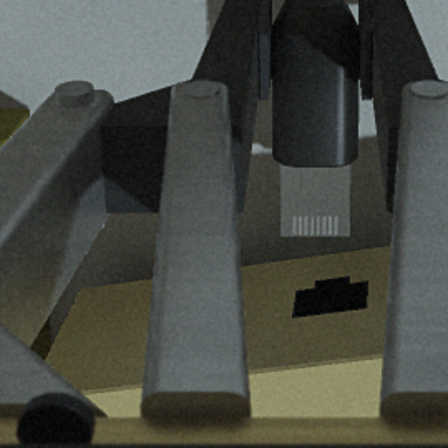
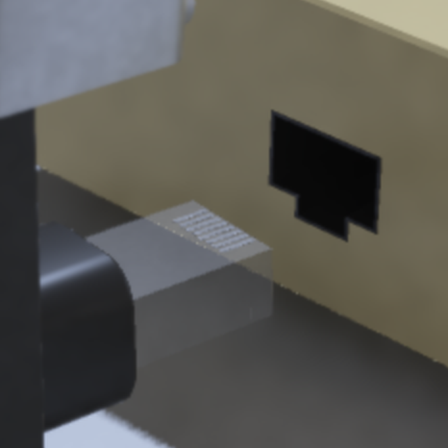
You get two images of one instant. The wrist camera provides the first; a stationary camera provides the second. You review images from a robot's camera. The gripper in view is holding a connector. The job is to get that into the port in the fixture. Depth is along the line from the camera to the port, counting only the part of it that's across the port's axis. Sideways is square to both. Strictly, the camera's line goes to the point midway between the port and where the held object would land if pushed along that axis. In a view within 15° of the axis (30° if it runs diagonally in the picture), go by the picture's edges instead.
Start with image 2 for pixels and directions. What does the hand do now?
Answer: Swing the connector's rear end 8° down in the image and 8° towards the camera, pivoting on its leading end. Twist it 4° clockwise, as seen from its rear end. Move the connector 2.6 mm up in the image and 2.0 mm towards the camera. Then push it straight in.

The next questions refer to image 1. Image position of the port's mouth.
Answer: (330, 299)

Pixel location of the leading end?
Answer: (315, 226)

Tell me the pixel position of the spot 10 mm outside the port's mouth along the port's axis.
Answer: (318, 249)

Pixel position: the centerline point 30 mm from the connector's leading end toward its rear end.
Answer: (315, 65)

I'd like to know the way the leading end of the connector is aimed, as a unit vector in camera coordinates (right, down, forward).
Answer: [0.00, 0.93, 0.36]

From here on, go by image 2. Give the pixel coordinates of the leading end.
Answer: (234, 256)

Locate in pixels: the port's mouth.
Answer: (323, 171)

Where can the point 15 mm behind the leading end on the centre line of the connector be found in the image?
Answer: (92, 308)

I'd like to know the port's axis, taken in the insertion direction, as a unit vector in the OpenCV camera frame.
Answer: [0.64, -0.36, 0.68]

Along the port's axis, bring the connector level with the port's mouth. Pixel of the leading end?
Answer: (325, 203)

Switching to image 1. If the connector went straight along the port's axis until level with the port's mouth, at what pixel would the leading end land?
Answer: (329, 288)
